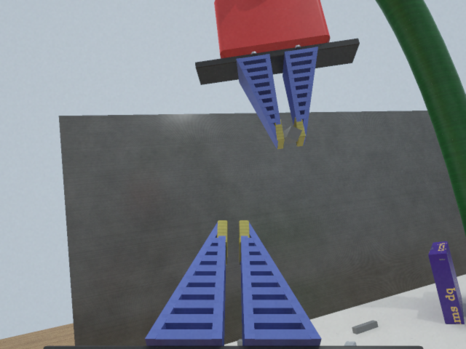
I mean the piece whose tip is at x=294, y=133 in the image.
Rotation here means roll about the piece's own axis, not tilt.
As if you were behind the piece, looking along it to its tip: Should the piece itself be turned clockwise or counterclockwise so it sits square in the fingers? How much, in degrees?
31 deg clockwise

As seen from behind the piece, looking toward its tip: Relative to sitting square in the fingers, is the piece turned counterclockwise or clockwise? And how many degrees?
31 deg counterclockwise

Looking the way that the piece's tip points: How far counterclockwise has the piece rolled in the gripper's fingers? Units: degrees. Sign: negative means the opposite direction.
31

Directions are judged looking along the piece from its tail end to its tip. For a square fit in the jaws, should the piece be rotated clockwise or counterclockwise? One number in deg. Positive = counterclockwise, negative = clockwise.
-31
